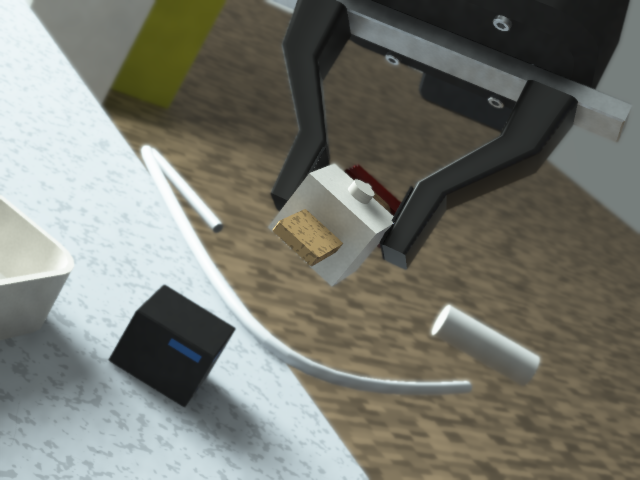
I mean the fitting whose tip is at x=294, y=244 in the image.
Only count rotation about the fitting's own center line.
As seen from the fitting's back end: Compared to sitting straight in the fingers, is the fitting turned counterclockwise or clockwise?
Counterclockwise
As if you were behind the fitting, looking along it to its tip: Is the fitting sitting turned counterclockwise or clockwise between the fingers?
Counterclockwise
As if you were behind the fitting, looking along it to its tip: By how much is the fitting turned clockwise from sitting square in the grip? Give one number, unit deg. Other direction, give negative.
-18
